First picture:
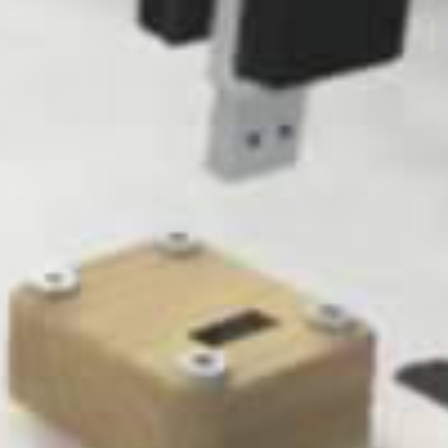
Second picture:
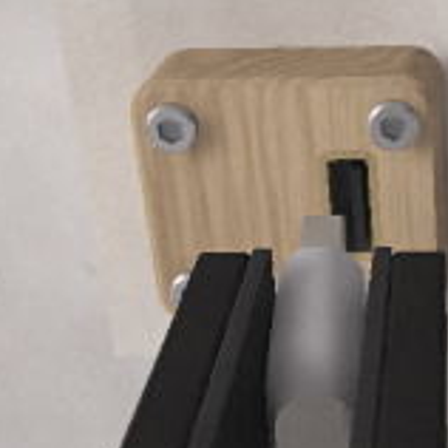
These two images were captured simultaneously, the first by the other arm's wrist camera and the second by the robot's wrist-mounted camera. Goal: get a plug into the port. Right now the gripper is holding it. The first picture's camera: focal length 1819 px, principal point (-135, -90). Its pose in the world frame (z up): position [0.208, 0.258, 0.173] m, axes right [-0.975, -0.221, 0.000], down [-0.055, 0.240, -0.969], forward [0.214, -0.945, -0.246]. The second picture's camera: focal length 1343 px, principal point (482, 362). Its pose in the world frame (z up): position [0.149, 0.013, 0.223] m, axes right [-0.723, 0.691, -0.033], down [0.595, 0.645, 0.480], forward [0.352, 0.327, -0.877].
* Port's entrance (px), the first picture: (233, 329)
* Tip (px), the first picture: (250, 169)
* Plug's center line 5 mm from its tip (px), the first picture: (256, 132)
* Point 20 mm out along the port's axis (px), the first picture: (241, 180)
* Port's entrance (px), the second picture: (350, 206)
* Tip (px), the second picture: (326, 264)
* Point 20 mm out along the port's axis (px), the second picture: (329, 274)
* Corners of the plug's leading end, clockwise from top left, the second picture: (302, 215), (343, 214), (348, 312), (309, 313)
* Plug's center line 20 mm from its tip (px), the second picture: (322, 349)
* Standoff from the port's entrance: 2.11 cm
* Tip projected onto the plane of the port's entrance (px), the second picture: (348, 194)
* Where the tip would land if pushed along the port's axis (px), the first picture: (241, 325)
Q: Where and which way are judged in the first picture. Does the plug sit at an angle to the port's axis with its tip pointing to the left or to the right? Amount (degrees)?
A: 4.7° left
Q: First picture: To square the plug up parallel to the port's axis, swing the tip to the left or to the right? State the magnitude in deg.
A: 4.7° right
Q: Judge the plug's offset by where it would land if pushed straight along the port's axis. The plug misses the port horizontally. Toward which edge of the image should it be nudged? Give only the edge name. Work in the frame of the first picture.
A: left
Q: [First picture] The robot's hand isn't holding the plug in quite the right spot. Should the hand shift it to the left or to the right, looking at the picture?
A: It should shift it to the left.
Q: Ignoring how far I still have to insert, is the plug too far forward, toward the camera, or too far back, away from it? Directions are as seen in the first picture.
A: It's too far back.
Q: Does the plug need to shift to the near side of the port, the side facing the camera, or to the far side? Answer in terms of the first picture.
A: near
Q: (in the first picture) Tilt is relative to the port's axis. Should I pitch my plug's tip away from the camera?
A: No.
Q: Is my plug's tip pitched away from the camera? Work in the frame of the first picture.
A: Yes.
